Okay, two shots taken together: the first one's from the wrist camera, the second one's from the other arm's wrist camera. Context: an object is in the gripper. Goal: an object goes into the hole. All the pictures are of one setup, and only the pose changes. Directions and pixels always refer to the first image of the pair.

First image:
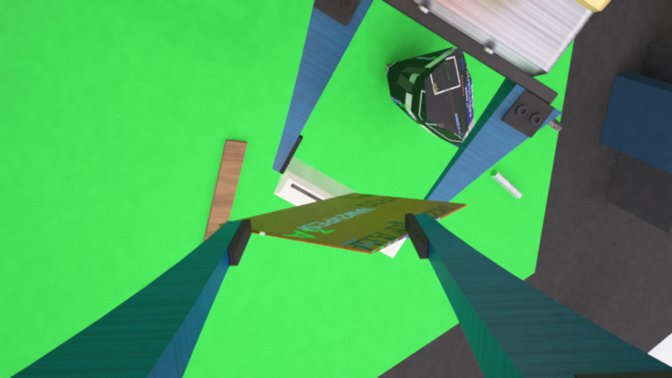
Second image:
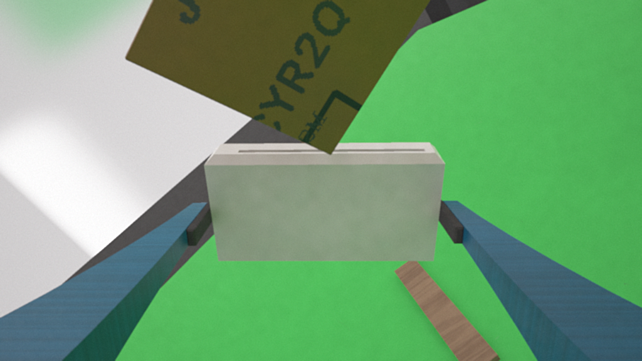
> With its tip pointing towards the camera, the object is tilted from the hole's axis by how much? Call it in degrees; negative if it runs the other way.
-20
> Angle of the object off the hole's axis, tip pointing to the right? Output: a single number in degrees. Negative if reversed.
29
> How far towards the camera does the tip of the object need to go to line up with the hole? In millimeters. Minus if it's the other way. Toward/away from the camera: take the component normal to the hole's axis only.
-2.5
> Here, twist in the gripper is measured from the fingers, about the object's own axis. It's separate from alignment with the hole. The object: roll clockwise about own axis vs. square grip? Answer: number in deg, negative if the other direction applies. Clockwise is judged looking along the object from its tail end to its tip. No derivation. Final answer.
3
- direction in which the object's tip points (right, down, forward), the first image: [0.53, -0.11, 0.84]

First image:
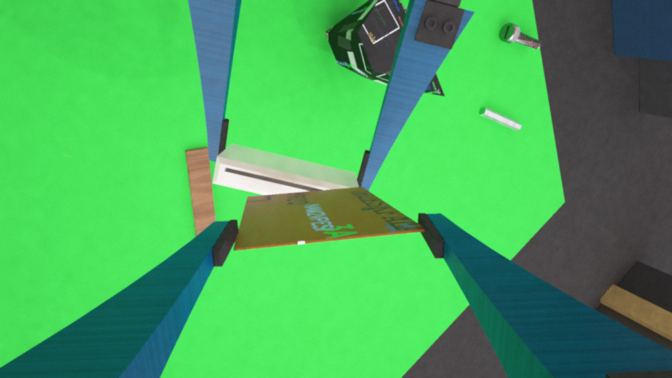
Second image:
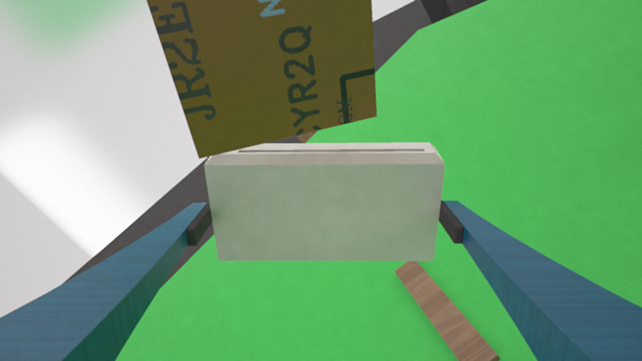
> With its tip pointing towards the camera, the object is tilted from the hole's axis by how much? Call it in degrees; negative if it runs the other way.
-9
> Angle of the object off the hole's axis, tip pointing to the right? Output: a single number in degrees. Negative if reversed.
-5
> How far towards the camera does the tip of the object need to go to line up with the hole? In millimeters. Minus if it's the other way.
0.7
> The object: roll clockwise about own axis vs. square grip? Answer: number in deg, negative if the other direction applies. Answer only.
-2
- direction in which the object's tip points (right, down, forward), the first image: [-0.15, -0.14, 0.98]

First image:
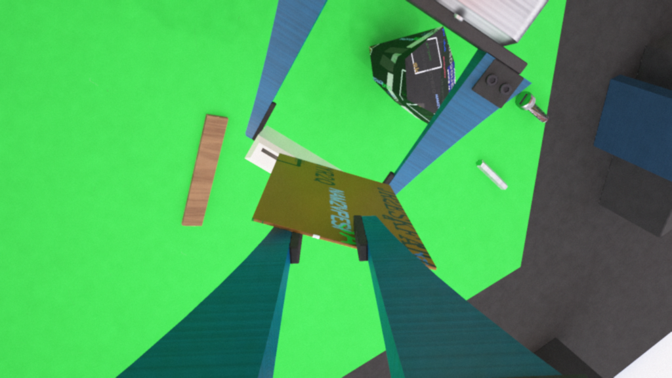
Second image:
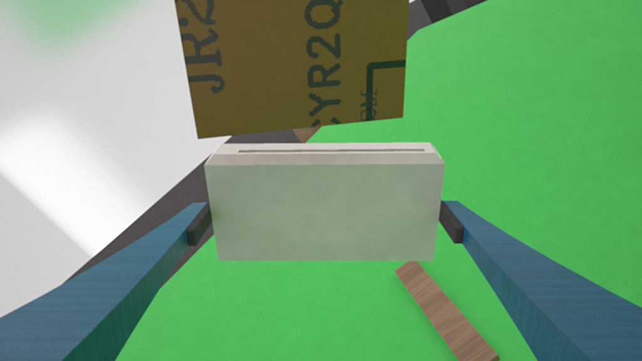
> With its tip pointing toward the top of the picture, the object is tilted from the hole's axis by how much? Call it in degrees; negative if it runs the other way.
0
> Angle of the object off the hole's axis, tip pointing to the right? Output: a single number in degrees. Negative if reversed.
-1
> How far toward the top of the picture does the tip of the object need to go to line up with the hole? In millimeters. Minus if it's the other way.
-6.8
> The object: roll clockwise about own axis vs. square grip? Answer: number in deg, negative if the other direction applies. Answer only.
19
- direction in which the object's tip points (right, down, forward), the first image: [-0.04, -0.28, 0.96]

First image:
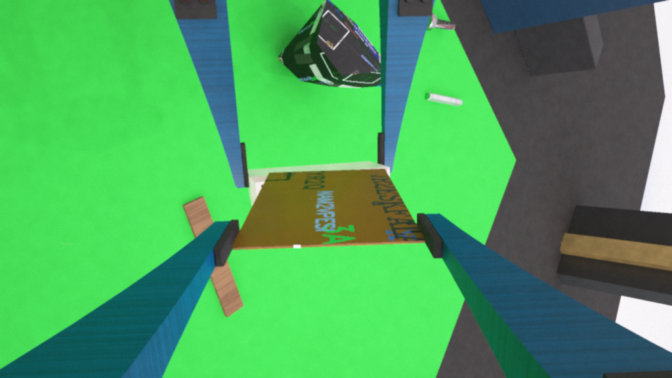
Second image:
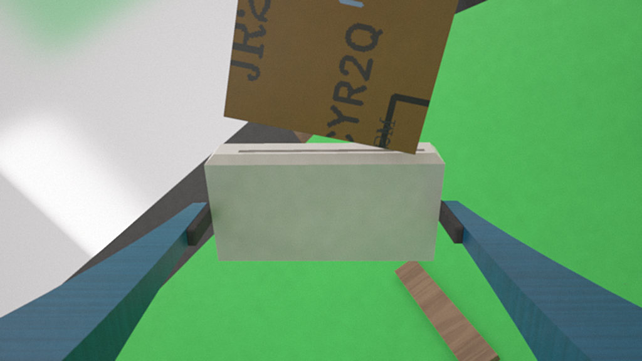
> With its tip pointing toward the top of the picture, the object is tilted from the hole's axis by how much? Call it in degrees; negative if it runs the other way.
7
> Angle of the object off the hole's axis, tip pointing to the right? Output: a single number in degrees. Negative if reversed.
12
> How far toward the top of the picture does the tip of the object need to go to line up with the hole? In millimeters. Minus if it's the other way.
-6.0
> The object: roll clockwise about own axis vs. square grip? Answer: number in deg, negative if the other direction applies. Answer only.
0
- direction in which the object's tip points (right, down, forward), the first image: [-0.02, -0.28, 0.96]

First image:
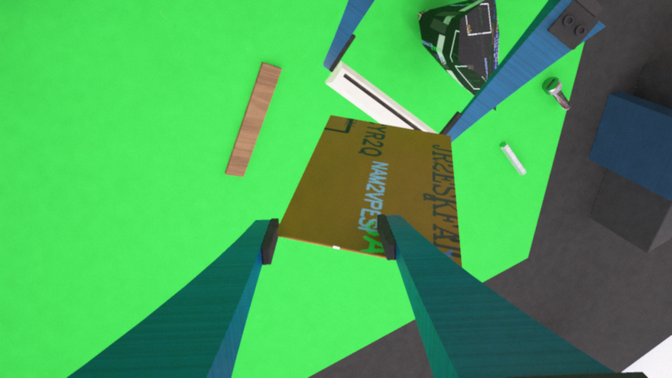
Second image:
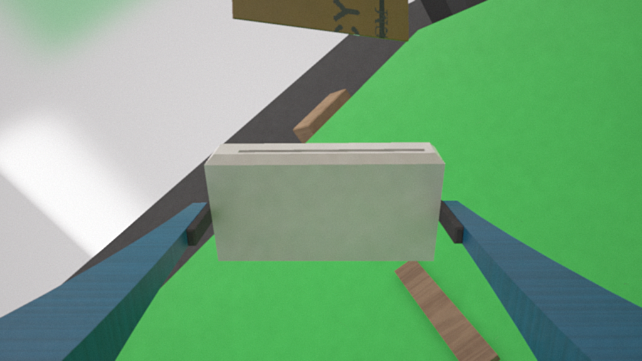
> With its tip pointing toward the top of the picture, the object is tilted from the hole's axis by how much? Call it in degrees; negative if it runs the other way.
18
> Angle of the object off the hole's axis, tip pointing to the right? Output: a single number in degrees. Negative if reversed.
12
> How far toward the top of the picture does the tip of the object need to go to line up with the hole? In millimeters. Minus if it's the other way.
5.6
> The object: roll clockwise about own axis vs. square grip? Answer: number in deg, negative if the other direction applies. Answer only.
7
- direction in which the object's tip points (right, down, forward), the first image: [0.18, -0.54, 0.82]
